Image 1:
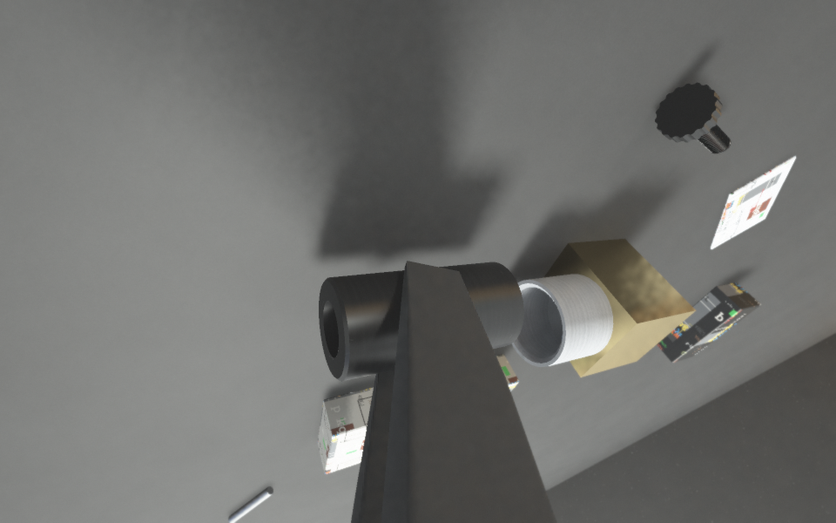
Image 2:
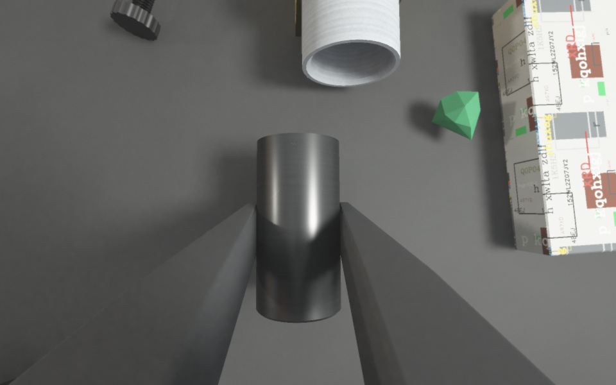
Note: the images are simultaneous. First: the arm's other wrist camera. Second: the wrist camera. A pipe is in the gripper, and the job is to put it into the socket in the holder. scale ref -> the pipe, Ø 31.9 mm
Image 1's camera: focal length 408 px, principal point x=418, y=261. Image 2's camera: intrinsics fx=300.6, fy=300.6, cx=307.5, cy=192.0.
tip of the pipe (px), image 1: x=495, y=303
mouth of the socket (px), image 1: x=532, y=323
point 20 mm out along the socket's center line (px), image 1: x=496, y=329
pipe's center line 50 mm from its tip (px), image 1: x=370, y=323
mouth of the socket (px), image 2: x=350, y=67
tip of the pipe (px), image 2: x=298, y=143
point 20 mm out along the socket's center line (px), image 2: x=350, y=115
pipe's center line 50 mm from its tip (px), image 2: x=298, y=273
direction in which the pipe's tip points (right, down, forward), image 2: [-0.01, -1.00, 0.07]
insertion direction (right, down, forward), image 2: [-0.01, -1.00, 0.07]
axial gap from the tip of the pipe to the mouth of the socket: 32 mm
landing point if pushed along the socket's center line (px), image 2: x=297, y=64
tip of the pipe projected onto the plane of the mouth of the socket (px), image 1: x=557, y=294
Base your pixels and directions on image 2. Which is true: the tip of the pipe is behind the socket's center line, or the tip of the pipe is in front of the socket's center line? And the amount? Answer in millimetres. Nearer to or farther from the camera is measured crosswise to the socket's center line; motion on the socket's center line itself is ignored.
in front, 4 mm
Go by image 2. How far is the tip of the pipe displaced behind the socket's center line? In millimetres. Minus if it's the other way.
-4
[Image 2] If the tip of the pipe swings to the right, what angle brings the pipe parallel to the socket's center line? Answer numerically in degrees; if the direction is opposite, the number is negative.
0
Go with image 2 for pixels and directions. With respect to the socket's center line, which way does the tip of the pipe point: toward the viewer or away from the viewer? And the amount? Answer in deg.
0 deg
